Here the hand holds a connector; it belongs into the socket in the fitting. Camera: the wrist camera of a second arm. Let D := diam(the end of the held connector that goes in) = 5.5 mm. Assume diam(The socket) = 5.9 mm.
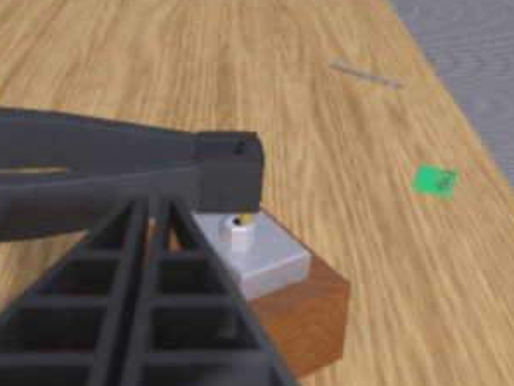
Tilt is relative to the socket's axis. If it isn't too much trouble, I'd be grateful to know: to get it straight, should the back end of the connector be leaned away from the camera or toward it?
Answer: Toward
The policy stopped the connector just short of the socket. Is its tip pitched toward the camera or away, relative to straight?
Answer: Its tip is pitched toward the camera.
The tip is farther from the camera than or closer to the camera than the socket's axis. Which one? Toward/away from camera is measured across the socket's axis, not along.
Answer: closer
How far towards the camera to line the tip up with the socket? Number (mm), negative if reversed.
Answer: -9.3
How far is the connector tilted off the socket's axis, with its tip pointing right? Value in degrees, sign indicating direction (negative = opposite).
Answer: -1
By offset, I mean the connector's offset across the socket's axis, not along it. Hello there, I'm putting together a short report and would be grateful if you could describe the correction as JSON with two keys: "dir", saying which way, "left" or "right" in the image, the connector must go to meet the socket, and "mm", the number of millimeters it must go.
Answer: {"dir": "left", "mm": 2.8}
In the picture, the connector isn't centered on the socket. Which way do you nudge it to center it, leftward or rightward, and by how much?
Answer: Leftward, 2.8 mm
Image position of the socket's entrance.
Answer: (239, 221)
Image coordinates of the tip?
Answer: (245, 223)
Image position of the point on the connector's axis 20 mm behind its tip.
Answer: (249, 179)
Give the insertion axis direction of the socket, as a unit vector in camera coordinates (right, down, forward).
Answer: [-0.06, 0.94, 0.34]
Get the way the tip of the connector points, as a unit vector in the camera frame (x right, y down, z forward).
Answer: [-0.08, 0.96, 0.27]
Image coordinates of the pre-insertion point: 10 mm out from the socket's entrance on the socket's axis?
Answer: (240, 201)
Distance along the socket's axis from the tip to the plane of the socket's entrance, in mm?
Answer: 5.4 mm
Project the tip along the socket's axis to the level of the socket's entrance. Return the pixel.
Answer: (245, 234)
